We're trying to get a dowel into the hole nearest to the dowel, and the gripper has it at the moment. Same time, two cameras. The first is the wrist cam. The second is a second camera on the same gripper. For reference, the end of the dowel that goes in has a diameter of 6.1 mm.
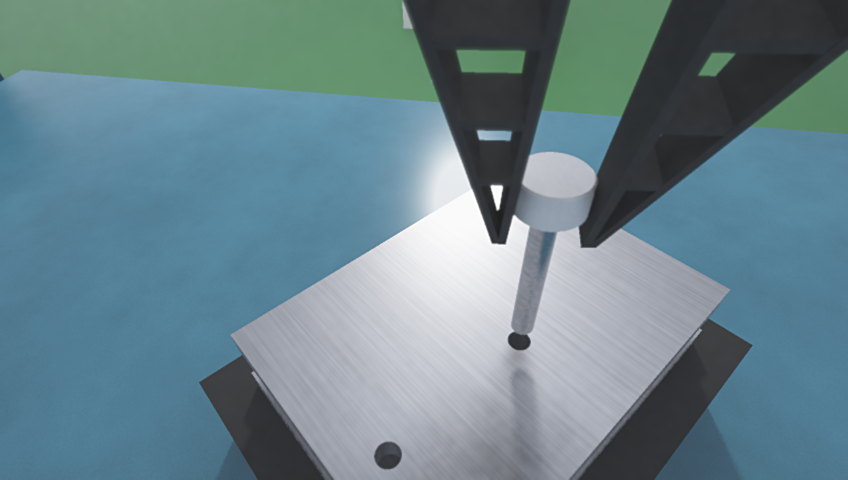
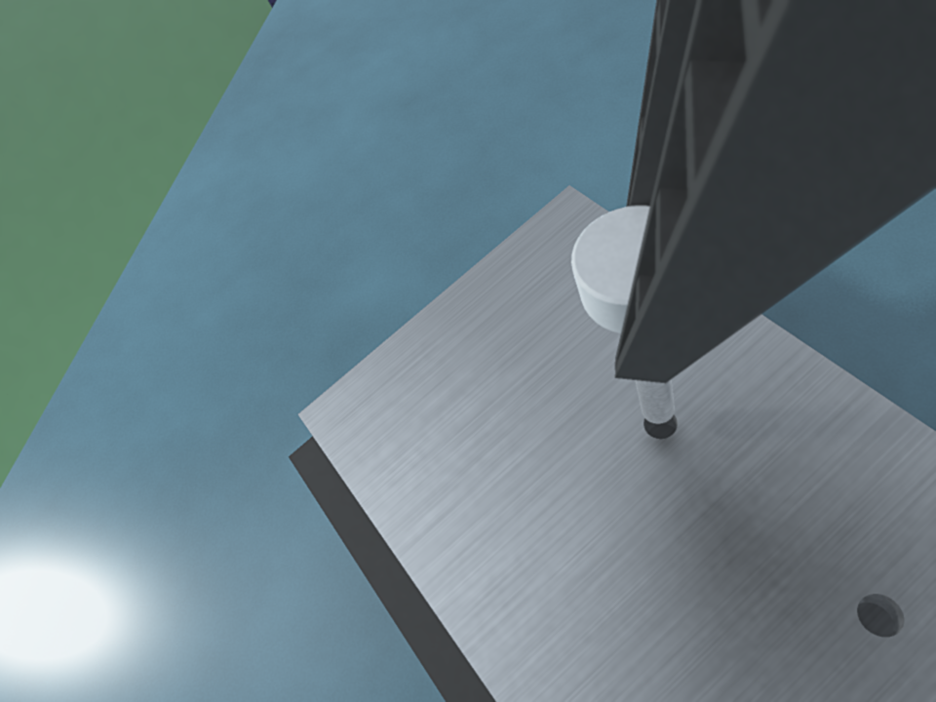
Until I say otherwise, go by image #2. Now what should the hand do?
It's lined up and straight, so slide it straight in.
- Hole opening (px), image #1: (519, 340)
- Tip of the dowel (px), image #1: (522, 325)
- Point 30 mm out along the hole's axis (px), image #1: (535, 269)
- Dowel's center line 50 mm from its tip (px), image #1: (555, 175)
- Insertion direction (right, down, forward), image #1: [0.02, 0.70, 0.71]
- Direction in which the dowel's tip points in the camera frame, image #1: [0.02, 0.70, 0.72]
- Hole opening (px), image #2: (660, 423)
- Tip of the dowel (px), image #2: (658, 409)
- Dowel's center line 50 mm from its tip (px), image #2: (632, 253)
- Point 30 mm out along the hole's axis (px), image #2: (647, 351)
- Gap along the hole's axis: 7.1 mm
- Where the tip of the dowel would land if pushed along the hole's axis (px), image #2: (660, 424)
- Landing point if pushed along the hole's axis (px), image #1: (518, 340)
